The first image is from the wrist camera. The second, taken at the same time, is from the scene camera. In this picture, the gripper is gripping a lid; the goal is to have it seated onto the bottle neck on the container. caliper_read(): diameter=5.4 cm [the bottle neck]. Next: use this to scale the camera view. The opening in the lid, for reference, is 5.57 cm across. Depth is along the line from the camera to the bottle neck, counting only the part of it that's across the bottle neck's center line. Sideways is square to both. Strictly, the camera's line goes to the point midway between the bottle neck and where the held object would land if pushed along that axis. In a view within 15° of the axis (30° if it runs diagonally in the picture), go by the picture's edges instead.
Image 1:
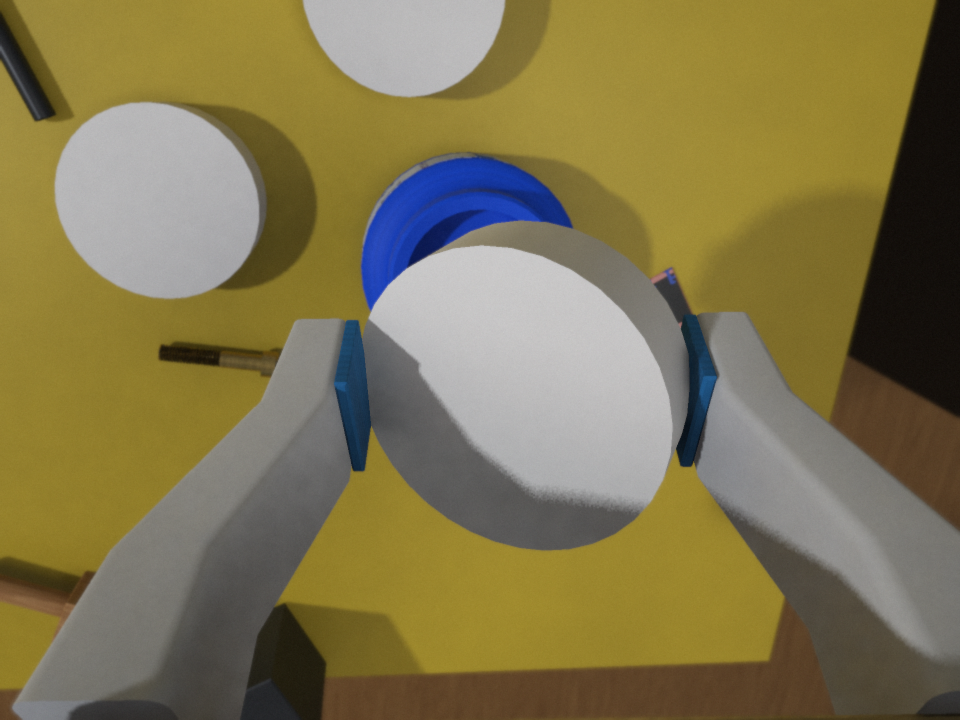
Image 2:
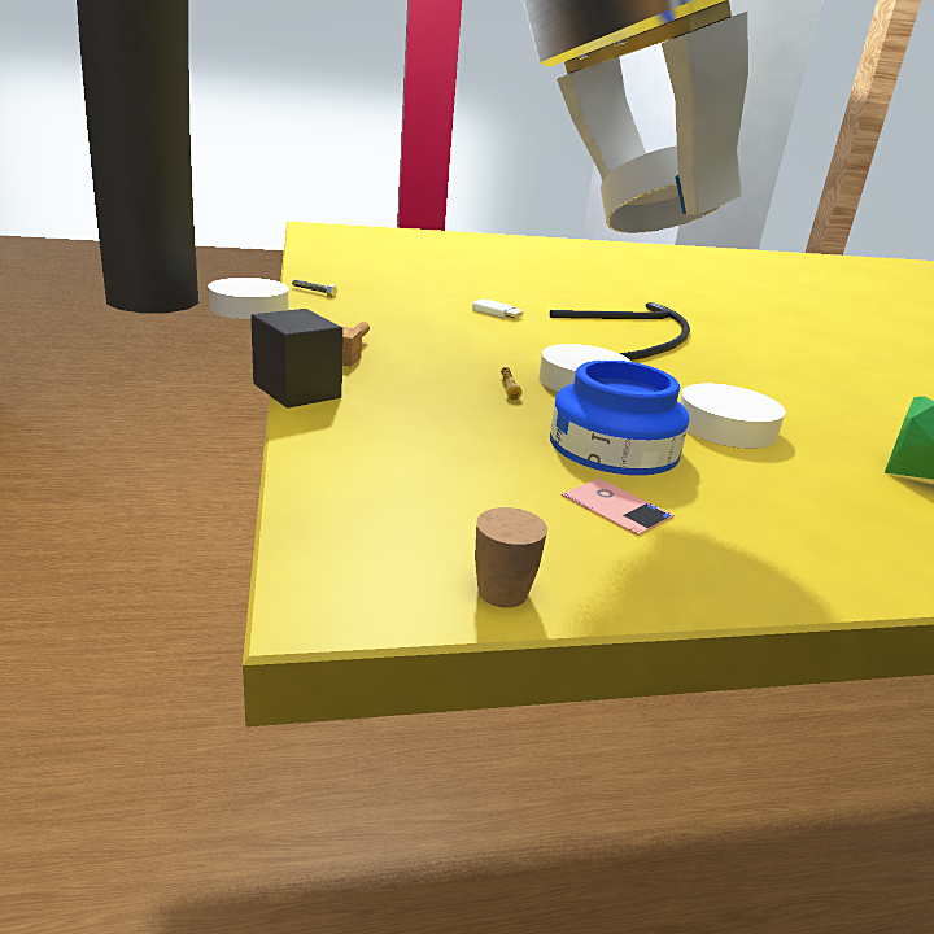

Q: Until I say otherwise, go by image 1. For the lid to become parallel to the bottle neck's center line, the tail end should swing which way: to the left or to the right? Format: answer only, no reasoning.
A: right
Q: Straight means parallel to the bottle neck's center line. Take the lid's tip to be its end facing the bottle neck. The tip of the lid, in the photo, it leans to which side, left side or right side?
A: right
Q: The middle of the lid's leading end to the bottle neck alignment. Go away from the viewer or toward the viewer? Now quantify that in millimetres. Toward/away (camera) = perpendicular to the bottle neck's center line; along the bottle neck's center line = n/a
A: away, 3 mm
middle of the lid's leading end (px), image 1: (536, 370)
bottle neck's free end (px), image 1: (479, 284)
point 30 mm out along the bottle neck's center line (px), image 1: (494, 312)
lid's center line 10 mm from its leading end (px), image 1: (516, 393)
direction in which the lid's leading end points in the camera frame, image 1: [0.42, -0.40, 0.82]
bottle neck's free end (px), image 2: (627, 376)
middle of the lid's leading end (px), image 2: (668, 209)
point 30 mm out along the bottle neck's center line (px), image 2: (639, 319)
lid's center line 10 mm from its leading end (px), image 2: (664, 188)
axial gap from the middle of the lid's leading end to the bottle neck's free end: 83 mm
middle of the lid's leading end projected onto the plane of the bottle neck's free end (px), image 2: (634, 376)
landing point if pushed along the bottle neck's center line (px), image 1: (479, 271)
